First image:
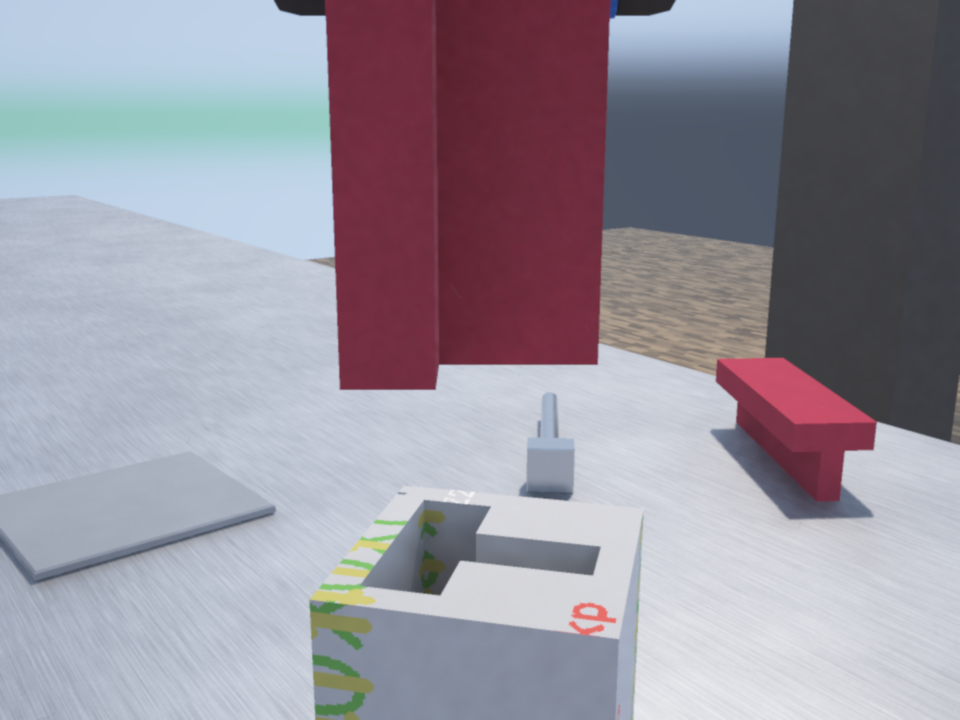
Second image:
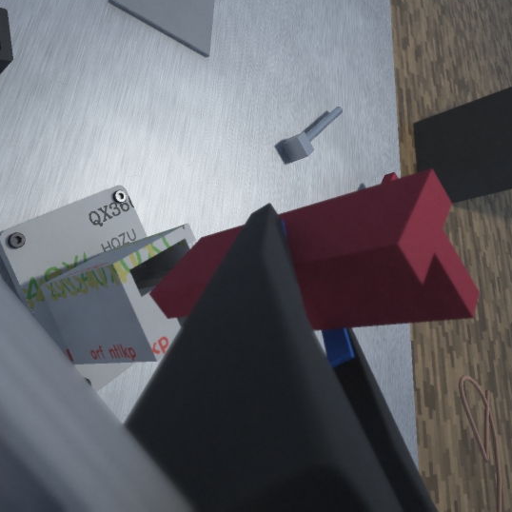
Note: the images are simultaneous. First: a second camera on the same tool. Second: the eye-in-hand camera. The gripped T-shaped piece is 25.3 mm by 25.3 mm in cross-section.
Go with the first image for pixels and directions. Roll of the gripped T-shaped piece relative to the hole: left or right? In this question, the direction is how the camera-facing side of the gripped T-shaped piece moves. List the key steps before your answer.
Across its leading end, its midline runs from [355, 356] to [593, 356]
Matched to the hole, that would run from [362, 349] to [593, 363]
So it's rolled about 14° right
Final answer: right
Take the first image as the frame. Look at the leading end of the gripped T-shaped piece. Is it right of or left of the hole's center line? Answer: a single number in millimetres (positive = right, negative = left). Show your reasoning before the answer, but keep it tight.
Leading end at [474, 356], hole at [493, 549]
Gap along the axis ≈ 28.3 mm
Pushed straight in, it lands at [474, 595]
Its miss has a component of 18.6 px left
Scale that way ≈ 8.33 px/mm
Offset = 18.6 / 8.33 = 2.2 mm
Final answer: -2.2
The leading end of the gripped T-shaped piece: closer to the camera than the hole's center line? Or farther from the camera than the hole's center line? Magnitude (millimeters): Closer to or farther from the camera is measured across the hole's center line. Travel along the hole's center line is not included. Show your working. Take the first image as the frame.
The first image: leading end at [474, 356], hole at [493, 549]
The second image: leading end at [201, 297], hole at [173, 287]
Let g be the gap along the axis, d the offset away from the first image's camera, and s the offset to the right in the first image
s ≈ -2.2 mm
In the first image it looks 20.2 mm out along the axis: 0.9 g + 0.44 d = 20.2
In the second image it looks 4.4 mm across the axis (down is positive): -0.52 d + 0.85 s = 4.4
Solving: g = 28.3 mm, d = -12.1 mm
Final answer: closer, 12.1 mm
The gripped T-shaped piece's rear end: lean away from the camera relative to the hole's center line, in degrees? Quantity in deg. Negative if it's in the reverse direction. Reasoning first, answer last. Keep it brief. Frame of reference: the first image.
If it were straight, the gripped T-shaped piece would be seen about 75° from end-on
It's seen about 75° from end-on
Its rear end leans 75 - 75 = 0°
Final answer: 0
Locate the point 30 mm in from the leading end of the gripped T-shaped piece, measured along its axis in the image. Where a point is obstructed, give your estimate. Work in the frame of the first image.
[474, 61]
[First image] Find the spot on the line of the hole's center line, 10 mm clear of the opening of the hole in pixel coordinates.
[493, 475]
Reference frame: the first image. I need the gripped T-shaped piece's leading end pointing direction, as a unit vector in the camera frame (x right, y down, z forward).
[0.00, 0.97, 0.26]
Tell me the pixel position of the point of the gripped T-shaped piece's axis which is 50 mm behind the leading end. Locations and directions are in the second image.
[336, 274]
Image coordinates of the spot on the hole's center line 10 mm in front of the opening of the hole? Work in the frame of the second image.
[191, 283]
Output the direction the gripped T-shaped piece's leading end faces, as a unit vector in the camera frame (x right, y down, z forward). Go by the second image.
[-0.69, 0.29, 0.66]
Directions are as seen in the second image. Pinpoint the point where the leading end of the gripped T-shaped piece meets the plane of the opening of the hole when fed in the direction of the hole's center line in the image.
[148, 306]
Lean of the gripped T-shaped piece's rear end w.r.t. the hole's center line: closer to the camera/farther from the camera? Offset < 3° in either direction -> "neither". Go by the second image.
neither
